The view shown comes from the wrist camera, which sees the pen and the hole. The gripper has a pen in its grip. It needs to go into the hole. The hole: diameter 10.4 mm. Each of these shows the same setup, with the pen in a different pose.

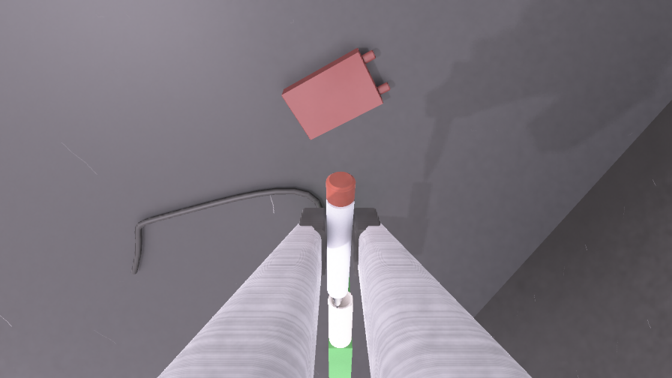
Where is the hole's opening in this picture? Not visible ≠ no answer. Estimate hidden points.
(340, 298)
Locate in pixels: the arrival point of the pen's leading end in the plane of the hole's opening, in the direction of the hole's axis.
(337, 307)

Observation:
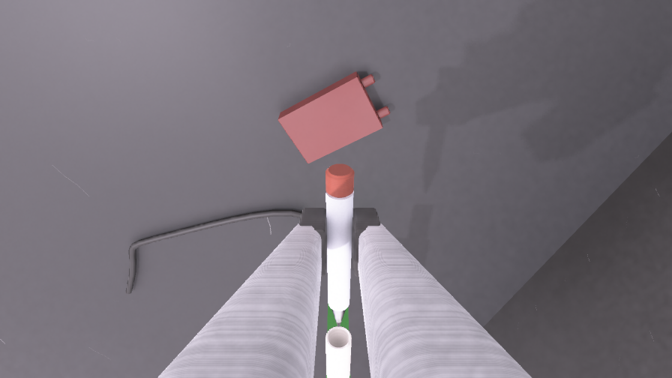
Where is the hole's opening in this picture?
(338, 337)
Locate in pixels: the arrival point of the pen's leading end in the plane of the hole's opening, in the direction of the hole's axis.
(338, 337)
